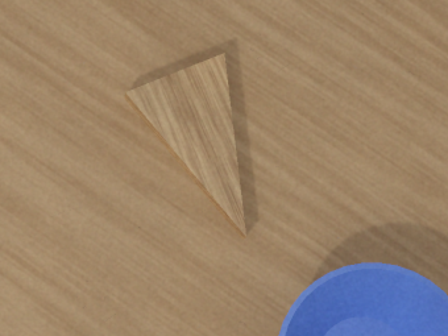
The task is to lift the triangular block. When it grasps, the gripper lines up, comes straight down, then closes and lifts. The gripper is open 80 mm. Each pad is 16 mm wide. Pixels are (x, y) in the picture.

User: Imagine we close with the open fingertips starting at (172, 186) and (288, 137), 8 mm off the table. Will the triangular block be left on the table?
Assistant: No
